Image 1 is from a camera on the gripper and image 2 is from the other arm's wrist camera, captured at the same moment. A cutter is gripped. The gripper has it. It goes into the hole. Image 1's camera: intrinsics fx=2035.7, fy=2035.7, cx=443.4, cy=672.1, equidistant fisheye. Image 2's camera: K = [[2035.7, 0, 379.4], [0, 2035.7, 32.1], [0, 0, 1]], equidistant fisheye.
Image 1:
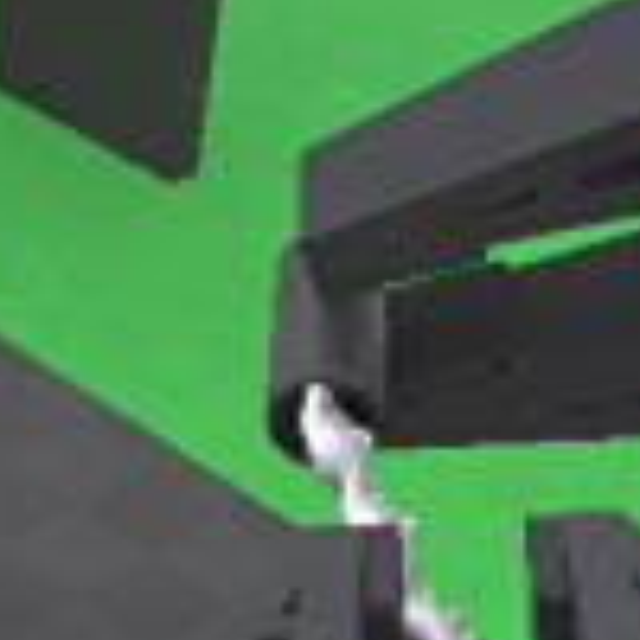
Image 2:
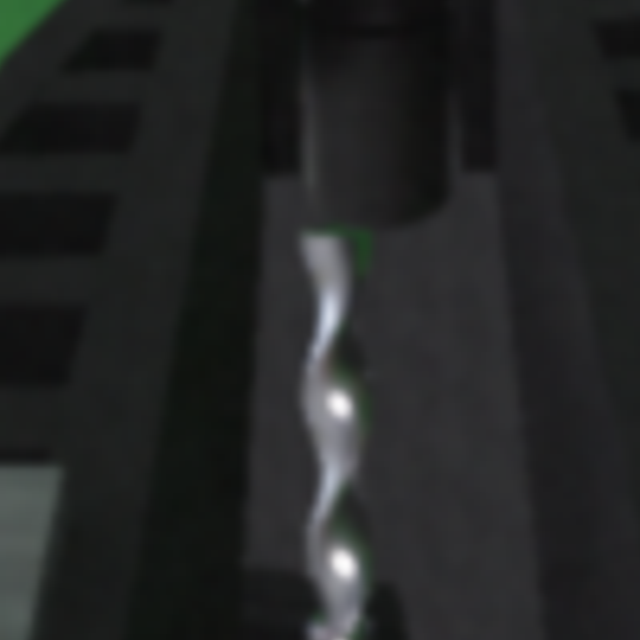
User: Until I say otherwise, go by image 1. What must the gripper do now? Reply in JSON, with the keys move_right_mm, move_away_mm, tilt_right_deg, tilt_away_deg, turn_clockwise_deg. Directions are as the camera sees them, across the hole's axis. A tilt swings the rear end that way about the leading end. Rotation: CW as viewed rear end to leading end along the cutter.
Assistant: {"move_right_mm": 0.3, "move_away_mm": 3.4, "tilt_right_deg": -15, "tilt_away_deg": 6, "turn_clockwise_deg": 0}
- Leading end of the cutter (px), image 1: (323, 409)
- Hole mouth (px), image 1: (326, 424)
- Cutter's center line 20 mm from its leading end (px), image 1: (385, 540)
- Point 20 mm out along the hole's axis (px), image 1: (322, 577)
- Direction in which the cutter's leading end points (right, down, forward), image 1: [-0.28, -0.60, 0.75]
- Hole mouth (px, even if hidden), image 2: (379, 196)
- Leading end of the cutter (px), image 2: (336, 232)
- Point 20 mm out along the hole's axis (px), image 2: (384, 413)
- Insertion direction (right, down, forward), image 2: [-0.02, -0.90, -0.43]
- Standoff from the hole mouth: 2.6 mm
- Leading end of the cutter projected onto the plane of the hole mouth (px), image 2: (335, 202)
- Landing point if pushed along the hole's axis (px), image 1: (323, 391)
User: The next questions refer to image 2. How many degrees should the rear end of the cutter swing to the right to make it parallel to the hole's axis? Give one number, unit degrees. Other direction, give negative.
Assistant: 1
